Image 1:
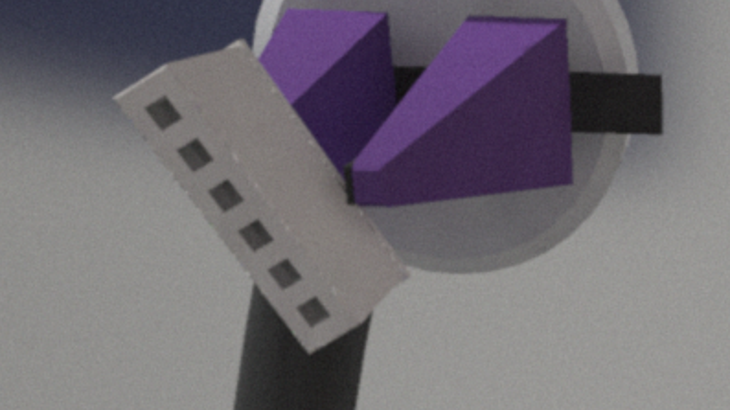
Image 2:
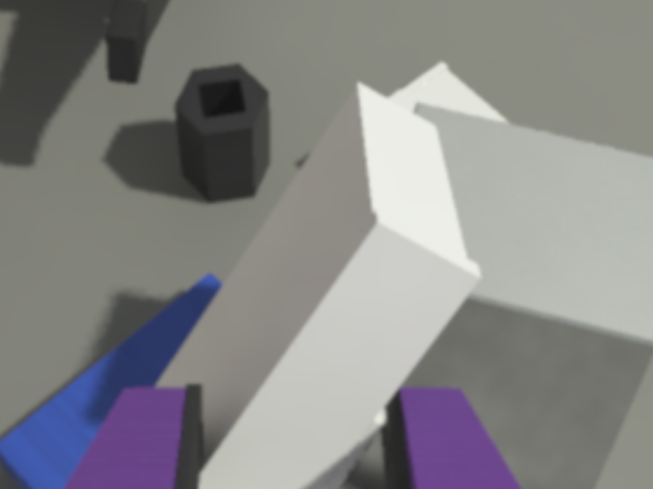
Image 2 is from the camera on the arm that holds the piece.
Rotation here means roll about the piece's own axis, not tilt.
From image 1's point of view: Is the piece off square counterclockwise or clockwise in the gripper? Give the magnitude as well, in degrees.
counterclockwise, 31°
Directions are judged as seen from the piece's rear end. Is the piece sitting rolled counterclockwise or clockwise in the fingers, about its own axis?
clockwise
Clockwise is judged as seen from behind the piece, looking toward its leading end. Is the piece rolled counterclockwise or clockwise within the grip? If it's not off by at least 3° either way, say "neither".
clockwise
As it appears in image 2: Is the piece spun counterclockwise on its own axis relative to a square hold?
no
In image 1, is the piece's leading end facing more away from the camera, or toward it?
toward
